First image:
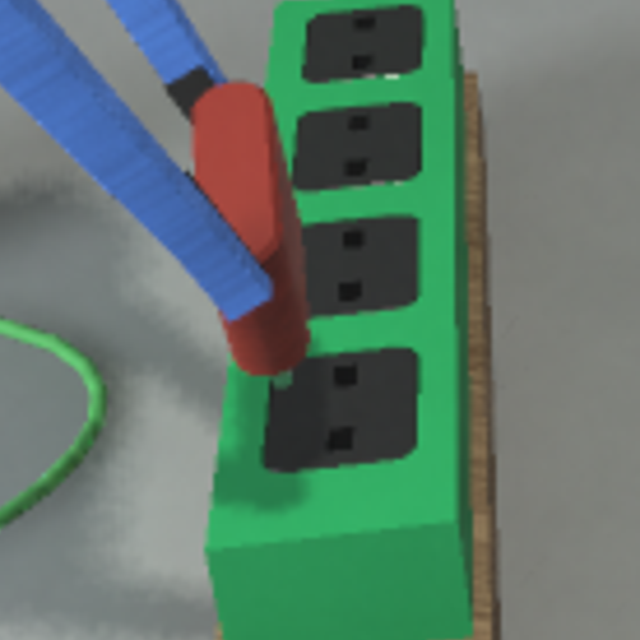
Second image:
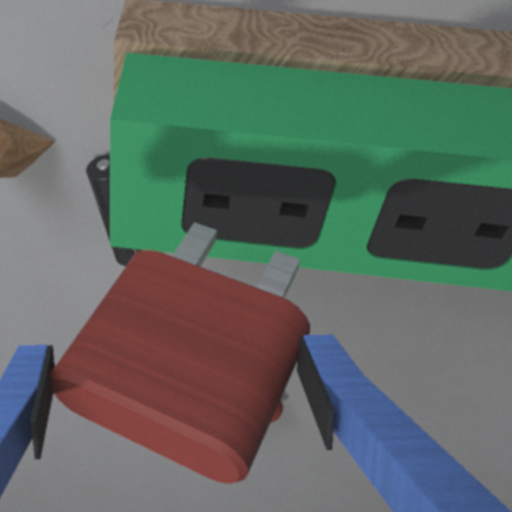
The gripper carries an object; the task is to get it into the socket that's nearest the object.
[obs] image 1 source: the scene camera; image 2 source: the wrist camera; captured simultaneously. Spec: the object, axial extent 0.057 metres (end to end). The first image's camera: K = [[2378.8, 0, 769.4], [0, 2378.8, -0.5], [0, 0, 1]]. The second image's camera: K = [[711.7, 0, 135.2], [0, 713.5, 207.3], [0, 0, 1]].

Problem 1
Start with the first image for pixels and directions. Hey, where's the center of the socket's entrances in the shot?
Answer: x=342, y=407
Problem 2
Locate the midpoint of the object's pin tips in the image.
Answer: x=279, y=331
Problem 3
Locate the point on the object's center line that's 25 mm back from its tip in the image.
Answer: x=261, y=263
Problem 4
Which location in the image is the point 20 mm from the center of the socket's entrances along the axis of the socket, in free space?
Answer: x=330, y=332
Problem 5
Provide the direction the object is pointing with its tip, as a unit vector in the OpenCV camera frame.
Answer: [0.00, 0.66, 0.76]
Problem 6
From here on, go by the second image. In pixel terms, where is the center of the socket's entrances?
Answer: x=255, y=205
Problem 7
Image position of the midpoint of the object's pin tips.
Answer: x=245, y=244
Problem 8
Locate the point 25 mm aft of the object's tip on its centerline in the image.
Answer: x=204, y=316
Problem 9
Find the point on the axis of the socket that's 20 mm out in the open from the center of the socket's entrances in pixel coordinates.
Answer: x=254, y=258
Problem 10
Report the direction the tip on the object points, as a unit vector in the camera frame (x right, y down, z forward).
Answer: [0.47, -0.63, 0.62]
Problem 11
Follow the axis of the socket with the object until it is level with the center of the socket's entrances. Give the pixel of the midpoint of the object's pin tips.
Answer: x=247, y=179
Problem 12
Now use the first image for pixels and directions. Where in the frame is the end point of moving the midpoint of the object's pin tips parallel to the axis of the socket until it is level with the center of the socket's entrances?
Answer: x=296, y=422
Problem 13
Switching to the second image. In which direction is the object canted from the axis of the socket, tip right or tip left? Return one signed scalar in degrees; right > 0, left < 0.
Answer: +20.8
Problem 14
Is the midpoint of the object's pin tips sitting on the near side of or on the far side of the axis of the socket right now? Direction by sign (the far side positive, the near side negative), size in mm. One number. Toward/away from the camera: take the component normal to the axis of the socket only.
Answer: -10.2
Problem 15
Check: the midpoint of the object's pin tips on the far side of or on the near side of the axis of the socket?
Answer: near side
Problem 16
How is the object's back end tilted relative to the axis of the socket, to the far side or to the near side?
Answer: near side
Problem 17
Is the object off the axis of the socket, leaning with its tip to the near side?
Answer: no
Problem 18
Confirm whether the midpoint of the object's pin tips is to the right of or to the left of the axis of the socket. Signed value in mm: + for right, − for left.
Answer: -2.2
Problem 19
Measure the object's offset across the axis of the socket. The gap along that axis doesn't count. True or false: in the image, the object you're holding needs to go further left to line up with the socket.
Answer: False
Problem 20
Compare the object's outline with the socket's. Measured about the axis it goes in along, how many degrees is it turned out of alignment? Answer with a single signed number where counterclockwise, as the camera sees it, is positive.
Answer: +3.7 degrees
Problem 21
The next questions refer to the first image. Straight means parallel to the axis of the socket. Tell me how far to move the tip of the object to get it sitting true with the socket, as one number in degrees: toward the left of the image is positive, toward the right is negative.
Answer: 2.7°
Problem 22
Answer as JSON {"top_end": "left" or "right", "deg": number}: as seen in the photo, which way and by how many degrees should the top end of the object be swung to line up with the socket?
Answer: {"top_end": "right", "deg": 2.7}
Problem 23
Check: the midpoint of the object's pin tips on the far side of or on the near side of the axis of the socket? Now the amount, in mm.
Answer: 2.0 mm to the near side
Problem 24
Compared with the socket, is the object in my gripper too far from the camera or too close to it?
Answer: It's too close to the camera.
